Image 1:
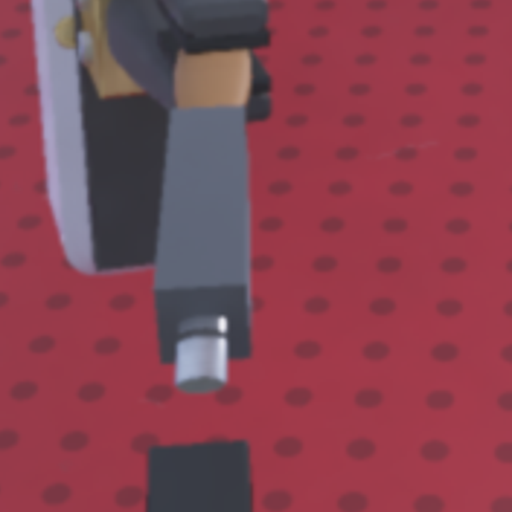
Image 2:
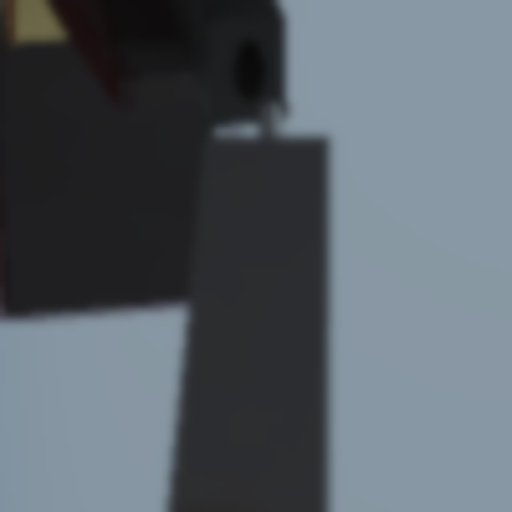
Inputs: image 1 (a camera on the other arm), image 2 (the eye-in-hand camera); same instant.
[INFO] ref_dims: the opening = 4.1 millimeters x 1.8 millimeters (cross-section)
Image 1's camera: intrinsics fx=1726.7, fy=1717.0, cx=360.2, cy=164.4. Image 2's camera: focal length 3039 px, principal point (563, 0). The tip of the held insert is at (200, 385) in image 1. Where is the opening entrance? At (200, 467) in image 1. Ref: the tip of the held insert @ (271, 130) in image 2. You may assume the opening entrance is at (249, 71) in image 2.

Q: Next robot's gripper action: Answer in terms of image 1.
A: Swing the held insert's tail end 9.8° closer to the camera, pivoting on its tip. Then guide it straight in.
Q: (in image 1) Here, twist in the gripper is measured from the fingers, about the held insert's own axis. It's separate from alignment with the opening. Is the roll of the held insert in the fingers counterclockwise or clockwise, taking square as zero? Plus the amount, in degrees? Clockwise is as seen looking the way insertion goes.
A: clockwise, 1.5°
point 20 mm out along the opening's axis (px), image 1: (199, 291)
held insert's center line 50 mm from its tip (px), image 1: (210, 128)
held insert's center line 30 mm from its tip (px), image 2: (258, 381)
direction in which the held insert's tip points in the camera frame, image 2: [-0.07, -0.35, 0.93]
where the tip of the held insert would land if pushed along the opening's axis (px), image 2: (249, 71)
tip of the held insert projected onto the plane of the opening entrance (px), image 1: (200, 467)
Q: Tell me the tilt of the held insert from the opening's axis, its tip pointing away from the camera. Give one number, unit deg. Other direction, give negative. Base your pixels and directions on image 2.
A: 3.7
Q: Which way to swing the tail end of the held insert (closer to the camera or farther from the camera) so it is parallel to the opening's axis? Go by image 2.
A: farther
